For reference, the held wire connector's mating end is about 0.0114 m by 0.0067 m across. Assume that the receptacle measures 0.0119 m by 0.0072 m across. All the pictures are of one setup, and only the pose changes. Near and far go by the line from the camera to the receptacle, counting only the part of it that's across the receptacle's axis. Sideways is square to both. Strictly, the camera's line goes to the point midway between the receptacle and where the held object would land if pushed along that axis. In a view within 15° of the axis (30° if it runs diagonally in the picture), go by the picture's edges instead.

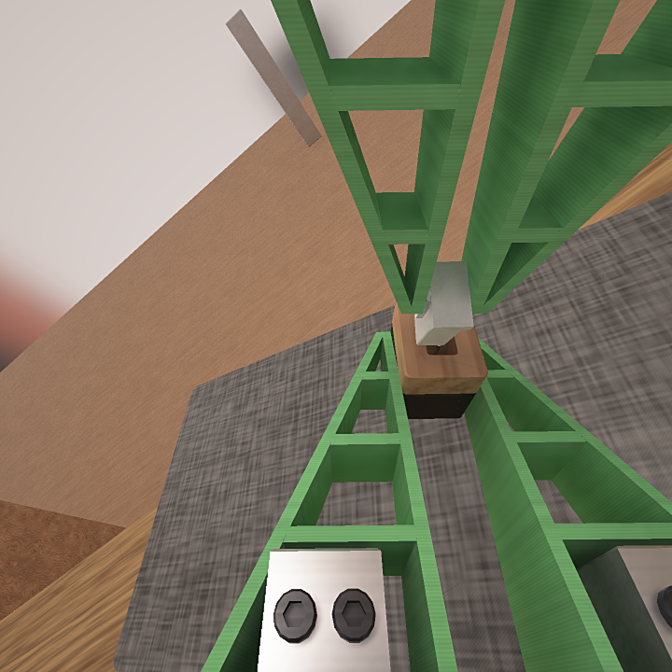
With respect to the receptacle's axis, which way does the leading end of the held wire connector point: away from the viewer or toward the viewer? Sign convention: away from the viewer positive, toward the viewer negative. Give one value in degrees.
+20
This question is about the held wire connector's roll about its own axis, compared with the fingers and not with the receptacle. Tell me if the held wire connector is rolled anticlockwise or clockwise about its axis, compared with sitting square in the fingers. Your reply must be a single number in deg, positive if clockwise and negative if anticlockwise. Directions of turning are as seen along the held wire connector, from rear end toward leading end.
0
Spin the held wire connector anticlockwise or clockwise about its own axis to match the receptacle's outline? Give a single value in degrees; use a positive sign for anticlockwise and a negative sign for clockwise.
0

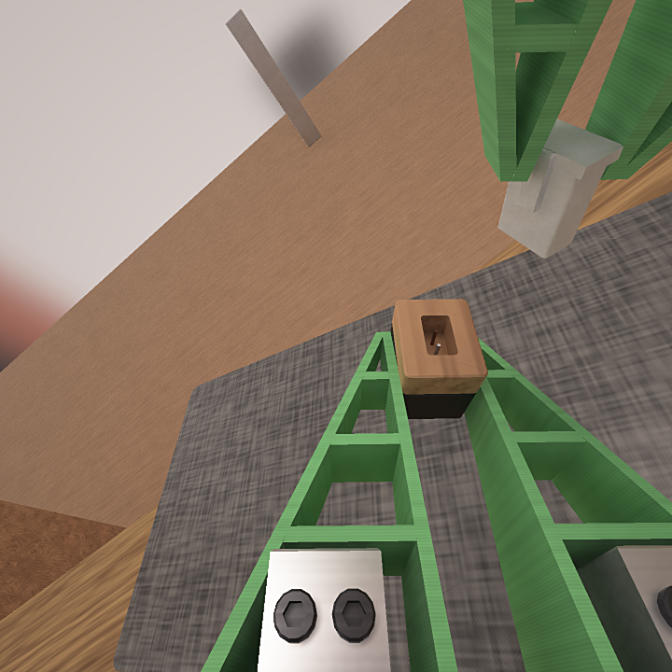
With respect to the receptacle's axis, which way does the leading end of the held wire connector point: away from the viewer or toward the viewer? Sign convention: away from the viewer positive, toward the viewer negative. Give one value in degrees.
+5
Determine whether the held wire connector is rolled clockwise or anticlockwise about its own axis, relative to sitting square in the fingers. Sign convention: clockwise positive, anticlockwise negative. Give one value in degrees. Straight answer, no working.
-30
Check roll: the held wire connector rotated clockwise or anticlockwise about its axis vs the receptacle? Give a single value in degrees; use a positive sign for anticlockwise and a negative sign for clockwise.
+29
